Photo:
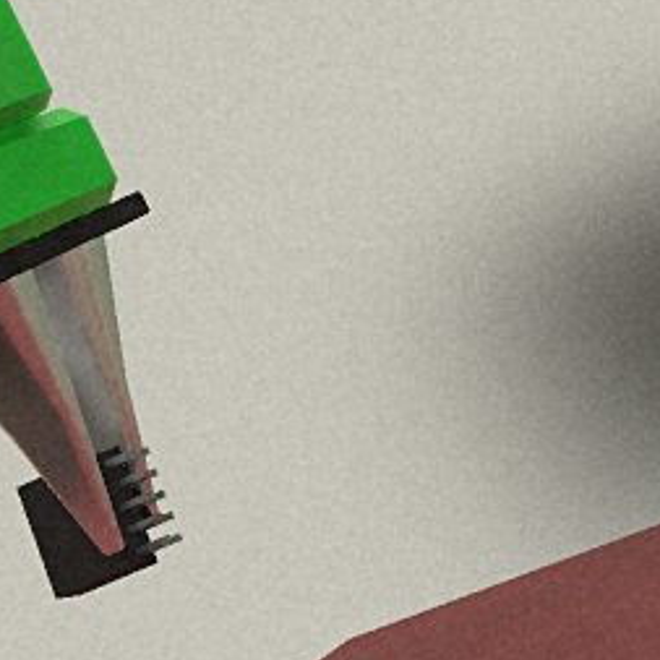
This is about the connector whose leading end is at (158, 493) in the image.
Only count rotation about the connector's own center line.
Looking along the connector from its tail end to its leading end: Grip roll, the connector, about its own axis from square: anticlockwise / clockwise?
Anticlockwise

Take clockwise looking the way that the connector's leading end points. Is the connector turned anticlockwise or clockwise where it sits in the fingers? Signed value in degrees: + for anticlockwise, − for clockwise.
14

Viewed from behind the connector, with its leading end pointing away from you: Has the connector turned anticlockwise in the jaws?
Yes

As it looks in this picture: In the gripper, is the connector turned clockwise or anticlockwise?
Clockwise
